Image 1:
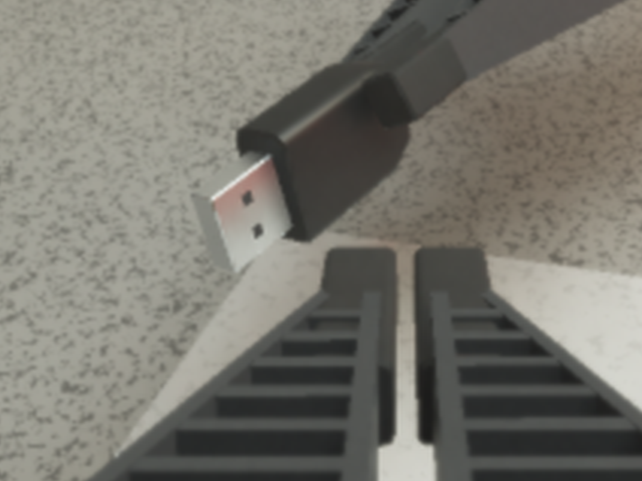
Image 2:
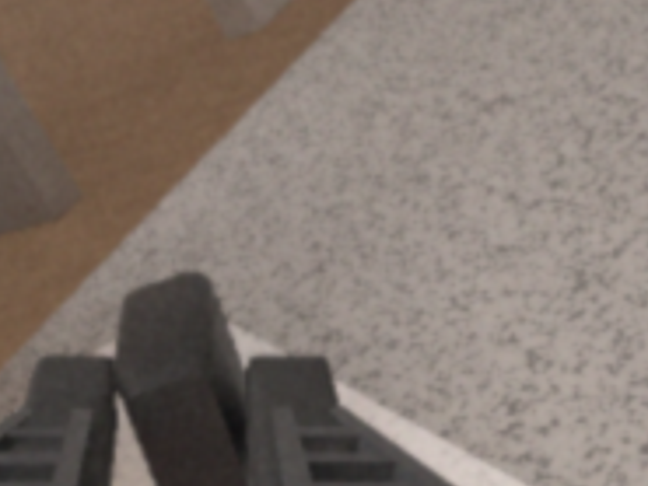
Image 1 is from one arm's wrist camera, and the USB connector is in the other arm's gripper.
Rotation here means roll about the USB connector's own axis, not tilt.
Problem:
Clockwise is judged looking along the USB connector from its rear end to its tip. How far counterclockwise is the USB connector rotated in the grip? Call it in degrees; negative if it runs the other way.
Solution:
19.4
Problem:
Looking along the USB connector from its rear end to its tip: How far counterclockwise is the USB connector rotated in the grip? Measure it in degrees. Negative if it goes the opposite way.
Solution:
19.4
